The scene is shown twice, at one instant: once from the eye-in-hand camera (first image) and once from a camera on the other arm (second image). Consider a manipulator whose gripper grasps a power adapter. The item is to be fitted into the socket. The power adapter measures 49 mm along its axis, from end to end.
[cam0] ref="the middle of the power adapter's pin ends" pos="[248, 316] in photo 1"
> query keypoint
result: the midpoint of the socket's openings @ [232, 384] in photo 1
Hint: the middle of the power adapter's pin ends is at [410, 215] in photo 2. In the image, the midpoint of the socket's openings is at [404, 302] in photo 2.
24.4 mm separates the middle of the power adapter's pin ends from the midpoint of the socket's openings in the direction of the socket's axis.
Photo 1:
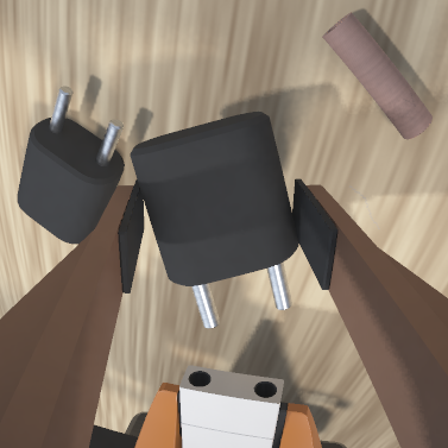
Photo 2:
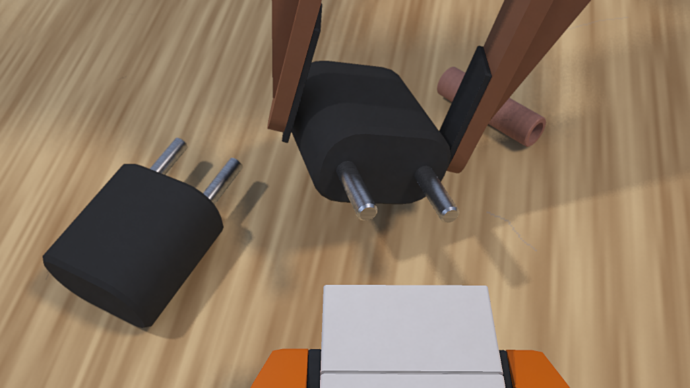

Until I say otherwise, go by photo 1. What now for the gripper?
Swing the power adapter's rear end 16 degrees to the right and 8 degrees toward the viewer, pivoting on its leading end. Roll it 16 degrees clockwise, as seen from its rear end. Shift the power adapter 3 mm to the left and 2 mm toward the viewer. Then slide it straight in.
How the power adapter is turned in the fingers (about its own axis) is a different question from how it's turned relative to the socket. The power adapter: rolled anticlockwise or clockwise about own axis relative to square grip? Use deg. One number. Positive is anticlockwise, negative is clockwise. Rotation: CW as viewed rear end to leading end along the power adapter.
-1
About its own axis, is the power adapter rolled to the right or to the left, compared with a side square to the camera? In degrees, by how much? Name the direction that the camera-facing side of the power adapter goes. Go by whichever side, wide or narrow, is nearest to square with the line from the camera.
Left, 2 degrees
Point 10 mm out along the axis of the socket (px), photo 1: [233, 360]
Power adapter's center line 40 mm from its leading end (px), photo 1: [208, 167]
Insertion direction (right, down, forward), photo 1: [0.02, 0.94, 0.33]
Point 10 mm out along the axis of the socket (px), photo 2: [401, 259]
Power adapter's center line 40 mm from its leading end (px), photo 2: [353, 115]
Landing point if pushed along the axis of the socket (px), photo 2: [418, 311]
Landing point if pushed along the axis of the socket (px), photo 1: [243, 379]
